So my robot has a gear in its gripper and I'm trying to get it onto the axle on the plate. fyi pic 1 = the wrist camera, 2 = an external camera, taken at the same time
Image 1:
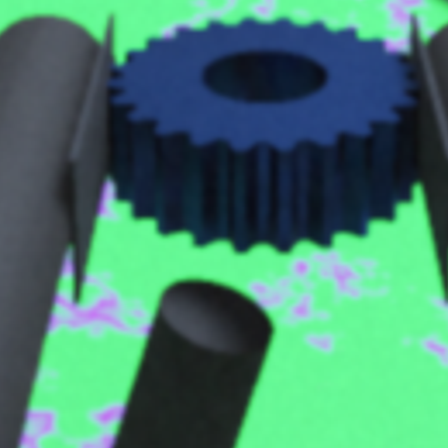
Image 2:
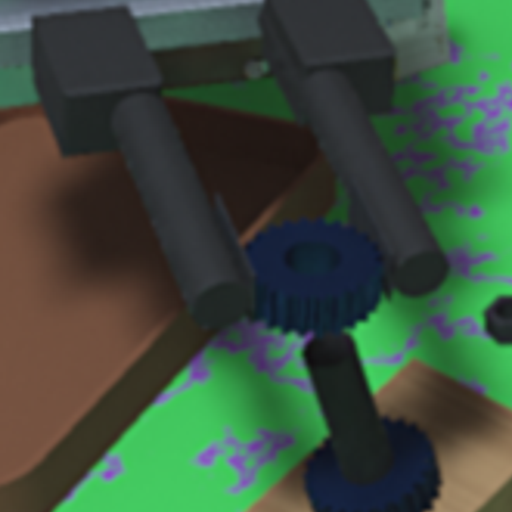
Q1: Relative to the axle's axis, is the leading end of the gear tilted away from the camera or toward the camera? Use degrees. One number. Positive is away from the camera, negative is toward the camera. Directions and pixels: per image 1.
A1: 4
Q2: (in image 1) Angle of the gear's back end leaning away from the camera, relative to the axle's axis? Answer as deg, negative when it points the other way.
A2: -4
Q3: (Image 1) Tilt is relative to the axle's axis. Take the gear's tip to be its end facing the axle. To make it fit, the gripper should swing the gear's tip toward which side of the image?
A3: Left
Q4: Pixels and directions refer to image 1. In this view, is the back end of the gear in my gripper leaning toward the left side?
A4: Yes
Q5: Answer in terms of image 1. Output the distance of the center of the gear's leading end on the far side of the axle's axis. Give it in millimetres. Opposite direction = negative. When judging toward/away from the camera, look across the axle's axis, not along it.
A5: -0.1
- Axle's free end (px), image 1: (217, 314)
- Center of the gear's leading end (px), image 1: (264, 171)
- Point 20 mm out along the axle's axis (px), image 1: (276, 134)
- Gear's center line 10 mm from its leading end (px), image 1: (264, 75)
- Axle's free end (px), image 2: (328, 348)
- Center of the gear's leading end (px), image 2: (310, 295)
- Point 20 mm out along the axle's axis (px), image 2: (306, 282)
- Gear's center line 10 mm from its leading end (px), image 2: (312, 258)
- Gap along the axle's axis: 16.1 mm
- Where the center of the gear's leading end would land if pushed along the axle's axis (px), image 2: (328, 347)
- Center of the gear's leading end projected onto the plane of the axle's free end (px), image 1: (217, 314)
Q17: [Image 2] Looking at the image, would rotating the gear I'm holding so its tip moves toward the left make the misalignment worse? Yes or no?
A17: Yes
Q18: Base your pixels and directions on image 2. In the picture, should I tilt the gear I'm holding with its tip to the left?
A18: No
